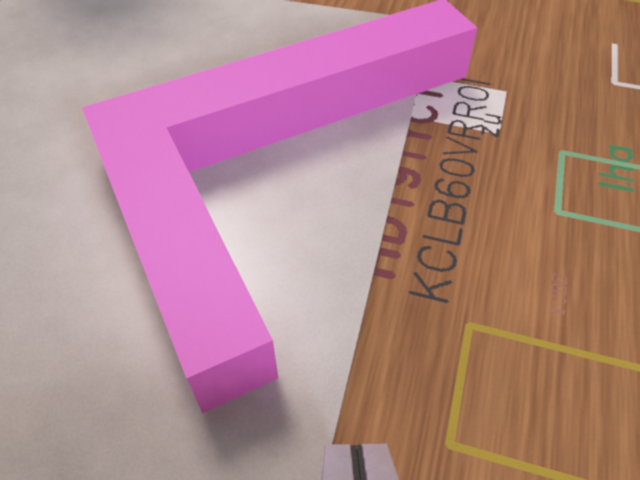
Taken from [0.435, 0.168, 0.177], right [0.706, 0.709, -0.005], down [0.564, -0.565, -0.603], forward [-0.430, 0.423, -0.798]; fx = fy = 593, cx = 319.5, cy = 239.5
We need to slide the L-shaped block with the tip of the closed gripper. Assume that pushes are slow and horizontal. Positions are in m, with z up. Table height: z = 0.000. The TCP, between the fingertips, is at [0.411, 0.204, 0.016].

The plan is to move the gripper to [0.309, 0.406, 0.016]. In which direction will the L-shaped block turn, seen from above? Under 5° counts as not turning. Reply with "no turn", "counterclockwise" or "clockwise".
no turn
